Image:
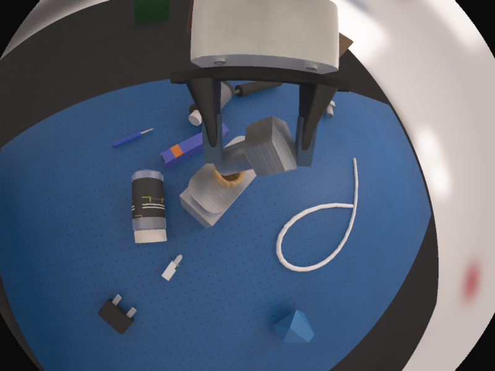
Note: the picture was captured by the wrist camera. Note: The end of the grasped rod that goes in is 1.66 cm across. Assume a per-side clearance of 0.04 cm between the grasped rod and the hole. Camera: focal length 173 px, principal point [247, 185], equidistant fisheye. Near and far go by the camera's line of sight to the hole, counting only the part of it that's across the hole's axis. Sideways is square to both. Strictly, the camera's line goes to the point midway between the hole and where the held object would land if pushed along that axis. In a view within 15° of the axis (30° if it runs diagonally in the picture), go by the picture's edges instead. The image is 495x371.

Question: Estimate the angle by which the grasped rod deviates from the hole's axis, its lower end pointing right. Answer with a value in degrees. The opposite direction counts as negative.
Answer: -32
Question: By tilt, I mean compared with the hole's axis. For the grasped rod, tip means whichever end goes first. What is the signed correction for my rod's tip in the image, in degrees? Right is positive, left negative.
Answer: 32°
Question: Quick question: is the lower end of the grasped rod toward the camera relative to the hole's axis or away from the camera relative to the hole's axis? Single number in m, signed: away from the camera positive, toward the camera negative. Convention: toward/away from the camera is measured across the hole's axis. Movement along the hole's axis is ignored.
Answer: -0.0098
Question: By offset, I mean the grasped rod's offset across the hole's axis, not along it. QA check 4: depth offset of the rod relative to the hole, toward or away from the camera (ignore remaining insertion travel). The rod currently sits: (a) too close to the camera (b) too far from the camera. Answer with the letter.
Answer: a
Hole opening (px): [230, 169]
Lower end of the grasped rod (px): [221, 162]
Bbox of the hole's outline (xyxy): [219, 159, 241, 180]
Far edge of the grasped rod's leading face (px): [225, 154]
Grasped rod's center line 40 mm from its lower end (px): [280, 145]
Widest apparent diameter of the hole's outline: 23 px
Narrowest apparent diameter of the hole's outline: 20 px
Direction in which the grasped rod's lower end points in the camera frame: [-0.81, 0.15, 0.57]
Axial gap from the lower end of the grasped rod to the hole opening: 0.0225 m
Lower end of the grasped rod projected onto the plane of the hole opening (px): [216, 175]
